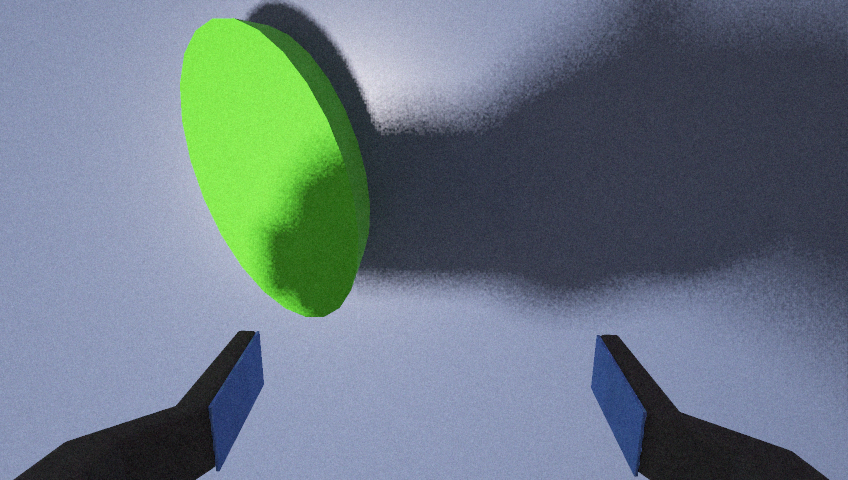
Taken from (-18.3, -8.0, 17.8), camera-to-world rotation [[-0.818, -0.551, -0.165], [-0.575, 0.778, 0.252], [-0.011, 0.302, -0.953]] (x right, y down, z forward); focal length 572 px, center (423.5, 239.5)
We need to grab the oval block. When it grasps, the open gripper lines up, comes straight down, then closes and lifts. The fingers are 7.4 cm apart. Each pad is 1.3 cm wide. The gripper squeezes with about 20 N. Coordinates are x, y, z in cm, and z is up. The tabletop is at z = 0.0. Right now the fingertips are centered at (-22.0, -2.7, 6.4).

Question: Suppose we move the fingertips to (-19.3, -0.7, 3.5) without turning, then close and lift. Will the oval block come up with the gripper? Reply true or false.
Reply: false

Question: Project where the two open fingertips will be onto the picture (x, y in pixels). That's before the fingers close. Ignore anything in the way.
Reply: (171, 306) and (441, 309)

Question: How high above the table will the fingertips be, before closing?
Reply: 3.5 cm

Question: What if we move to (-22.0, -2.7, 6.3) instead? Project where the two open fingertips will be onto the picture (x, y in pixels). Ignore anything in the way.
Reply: (262, 357) and (590, 361)

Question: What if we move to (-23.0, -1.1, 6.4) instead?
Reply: (264, 432) and (581, 436)

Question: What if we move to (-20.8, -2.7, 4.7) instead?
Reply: (239, 298) and (537, 302)

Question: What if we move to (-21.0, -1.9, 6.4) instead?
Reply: (208, 362) and (538, 366)

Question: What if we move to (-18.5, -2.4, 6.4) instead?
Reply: (115, 286) and (458, 290)

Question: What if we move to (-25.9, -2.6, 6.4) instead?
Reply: (403, 450) and (718, 454)

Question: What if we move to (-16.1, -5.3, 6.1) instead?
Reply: (78, 105) and (448, 108)

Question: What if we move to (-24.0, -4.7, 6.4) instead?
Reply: (386, 342) and (722, 346)
